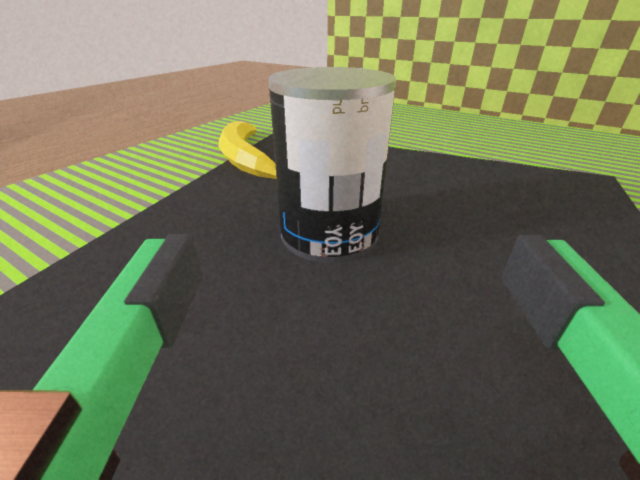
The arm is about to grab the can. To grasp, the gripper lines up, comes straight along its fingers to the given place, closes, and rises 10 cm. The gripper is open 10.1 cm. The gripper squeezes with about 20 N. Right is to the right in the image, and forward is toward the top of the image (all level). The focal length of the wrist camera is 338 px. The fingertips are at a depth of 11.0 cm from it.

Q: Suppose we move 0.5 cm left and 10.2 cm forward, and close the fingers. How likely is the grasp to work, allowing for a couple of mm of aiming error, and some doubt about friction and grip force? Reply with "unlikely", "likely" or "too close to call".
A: unlikely

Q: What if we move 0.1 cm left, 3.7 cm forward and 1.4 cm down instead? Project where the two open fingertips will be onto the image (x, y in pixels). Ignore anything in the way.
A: (226, 230) and (457, 231)

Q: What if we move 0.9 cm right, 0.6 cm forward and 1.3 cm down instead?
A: (234, 275) and (513, 276)
